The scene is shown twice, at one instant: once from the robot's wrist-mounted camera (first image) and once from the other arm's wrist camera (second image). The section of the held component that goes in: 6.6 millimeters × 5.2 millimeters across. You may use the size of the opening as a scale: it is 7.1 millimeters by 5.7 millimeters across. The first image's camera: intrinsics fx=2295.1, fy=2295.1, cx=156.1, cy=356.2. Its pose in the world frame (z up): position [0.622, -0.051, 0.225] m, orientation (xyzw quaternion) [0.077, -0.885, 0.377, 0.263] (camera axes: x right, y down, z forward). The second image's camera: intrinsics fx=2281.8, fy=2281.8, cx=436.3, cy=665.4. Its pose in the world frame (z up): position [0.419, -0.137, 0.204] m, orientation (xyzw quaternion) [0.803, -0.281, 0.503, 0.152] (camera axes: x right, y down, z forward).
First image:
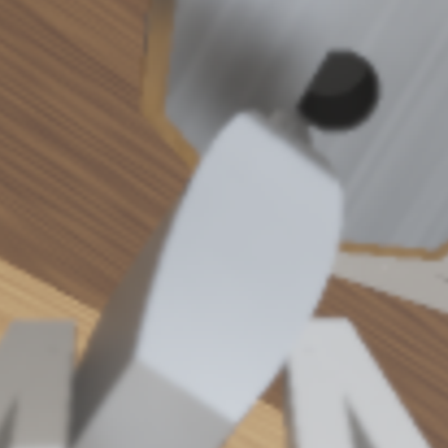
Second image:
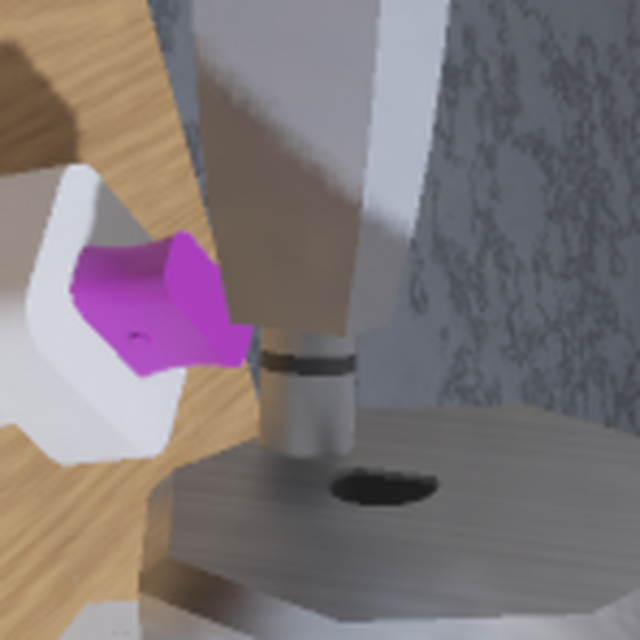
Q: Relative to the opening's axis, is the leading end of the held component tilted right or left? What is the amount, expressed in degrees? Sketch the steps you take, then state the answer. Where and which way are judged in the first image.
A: Leading end at [275, 145]
50 mm back along its center line: [187, 352]
If it were straight, that would be at [308, 417]
The difference has a component of 108.5 px left
At about 14.8 px/mm, that's 108.5 / 14.8 = 7.3 mm
Its back end leans asin(7.3 / 50) = 8° that way, so its leading end points right
Answer: right, 8°
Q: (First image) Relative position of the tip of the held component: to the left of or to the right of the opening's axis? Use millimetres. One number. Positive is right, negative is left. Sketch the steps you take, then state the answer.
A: Leading end at [275, 145], opening at [336, 91]
Gap along the axis ≈ 1.0 mm
Pushed straight in, it lands at [275, 141]
Its miss has a component of 68.0 px left
Scale that way ≈ 11.5 px/mm
Offset = 68.0 / 11.5 = 5.9 mm
Answer: -5.9
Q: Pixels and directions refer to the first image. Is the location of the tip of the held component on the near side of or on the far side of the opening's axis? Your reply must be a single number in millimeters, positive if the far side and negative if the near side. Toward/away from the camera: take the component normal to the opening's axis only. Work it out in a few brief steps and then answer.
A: The first image: leading end at [275, 145], opening at [336, 91]
The second image: leading end at [305, 447], opening at [382, 484]
Let g be the gap along the axis, d the offset away from the first image's camera, and s the offset to the right in the first image
s ≈ -5.9 mm
In the first image it looks 3.5 mm out along the axis: 0.35 g + 0.93 d + 0.04 s = 3.5
In the second image it looks 2.6 mm out along the axis: 0.93 g - 0.12 d - 0.36 s = 2.6
Solving: g = 1.0 mm, d = 3.6 mm
Answer: +3.6
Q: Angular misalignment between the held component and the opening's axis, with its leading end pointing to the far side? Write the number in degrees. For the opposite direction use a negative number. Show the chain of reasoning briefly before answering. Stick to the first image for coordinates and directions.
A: Leading end at [275, 145]
50 mm back along its center line: [187, 352]
If it were straight, that would be at [308, 417]
The difference has a component of 76.1 px to the near side
At about 13.14 px/mm, that's 76.1 / 13.14 = 5.8 mm
Its back end leans asin(5.8 / 50) = 7° that way, so its leading end points to the far side
Answer: +7
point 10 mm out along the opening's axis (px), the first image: [344, 133]
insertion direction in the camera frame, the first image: [0.00, -0.45, 0.89]
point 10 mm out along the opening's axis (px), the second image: [380, 342]
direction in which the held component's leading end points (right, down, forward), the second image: [-0.06, 0.96, 0.28]
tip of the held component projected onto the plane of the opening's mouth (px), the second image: [305, 461]
